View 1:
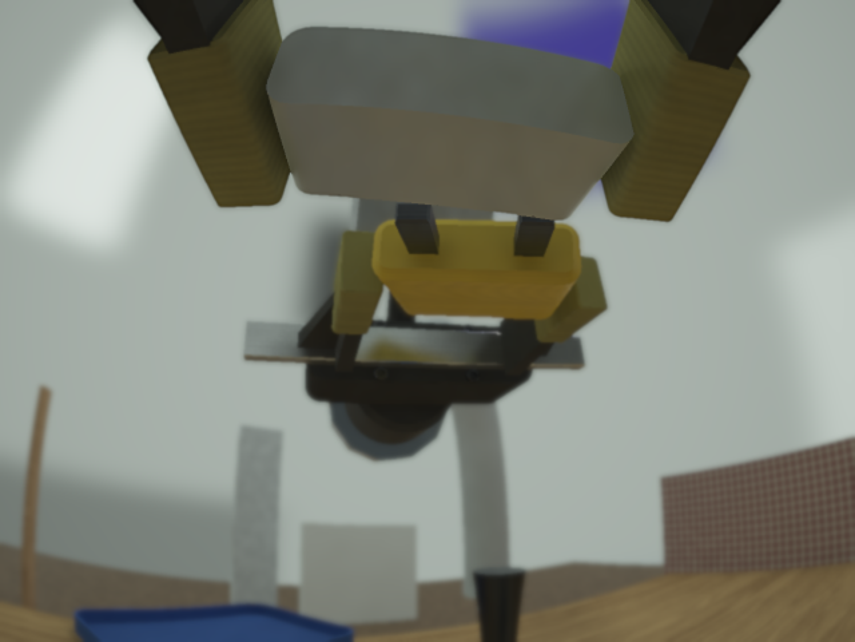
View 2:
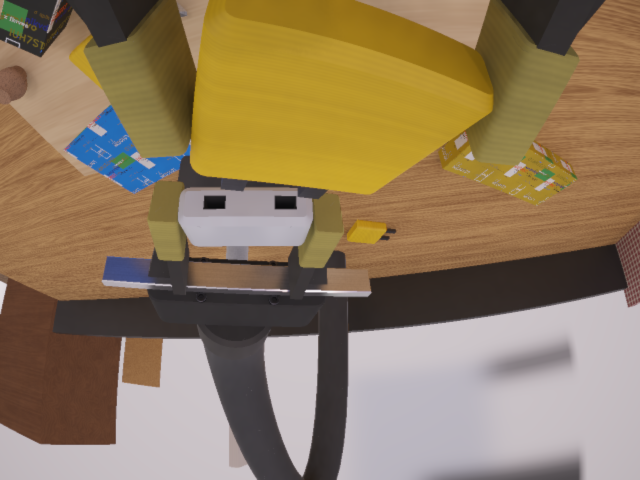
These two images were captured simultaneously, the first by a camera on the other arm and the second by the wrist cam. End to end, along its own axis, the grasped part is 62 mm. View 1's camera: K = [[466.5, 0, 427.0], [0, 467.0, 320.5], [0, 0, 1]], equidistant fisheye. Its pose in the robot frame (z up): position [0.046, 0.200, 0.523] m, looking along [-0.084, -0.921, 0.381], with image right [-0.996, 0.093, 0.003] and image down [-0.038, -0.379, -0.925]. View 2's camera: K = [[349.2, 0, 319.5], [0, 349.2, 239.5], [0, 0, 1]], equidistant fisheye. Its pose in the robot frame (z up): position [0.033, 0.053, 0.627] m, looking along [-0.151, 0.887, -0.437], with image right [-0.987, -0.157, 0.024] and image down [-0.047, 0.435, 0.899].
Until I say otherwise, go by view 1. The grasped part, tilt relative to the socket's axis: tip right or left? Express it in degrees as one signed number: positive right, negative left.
-10
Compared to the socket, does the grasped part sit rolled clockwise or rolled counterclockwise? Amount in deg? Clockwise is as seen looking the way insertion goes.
Clockwise, 1 degree
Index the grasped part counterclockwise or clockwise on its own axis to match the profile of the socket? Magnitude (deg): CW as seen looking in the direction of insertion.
Counterclockwise, 1 degree
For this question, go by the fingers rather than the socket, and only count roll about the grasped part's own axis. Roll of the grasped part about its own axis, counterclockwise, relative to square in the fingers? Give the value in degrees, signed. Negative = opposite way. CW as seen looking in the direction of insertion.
3
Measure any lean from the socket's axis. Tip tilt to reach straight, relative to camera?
8° away from the camera.
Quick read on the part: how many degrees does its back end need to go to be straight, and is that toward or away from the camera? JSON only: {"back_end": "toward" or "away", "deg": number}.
{"back_end": "toward", "deg": 8}
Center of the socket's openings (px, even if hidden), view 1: (447, 178)
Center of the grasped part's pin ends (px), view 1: (474, 212)
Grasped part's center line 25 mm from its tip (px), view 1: (476, 257)
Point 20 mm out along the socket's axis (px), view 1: (433, 233)
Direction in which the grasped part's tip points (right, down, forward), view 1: [-0.12, -0.18, -0.98]
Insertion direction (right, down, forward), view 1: [0.09, -0.26, -0.96]
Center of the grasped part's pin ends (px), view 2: (270, 188)
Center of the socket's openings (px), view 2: (249, 202)
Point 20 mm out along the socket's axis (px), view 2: (248, 169)
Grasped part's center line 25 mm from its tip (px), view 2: (297, 147)
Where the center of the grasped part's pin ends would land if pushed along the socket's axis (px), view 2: (269, 202)
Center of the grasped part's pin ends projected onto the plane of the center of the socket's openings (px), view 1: (486, 182)
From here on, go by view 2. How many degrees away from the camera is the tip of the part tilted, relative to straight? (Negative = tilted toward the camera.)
5°
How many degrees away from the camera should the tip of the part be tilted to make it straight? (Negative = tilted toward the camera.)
-5°
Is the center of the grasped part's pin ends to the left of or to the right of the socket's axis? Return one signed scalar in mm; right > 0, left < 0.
6.1
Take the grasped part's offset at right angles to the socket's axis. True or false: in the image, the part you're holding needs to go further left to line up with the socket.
True
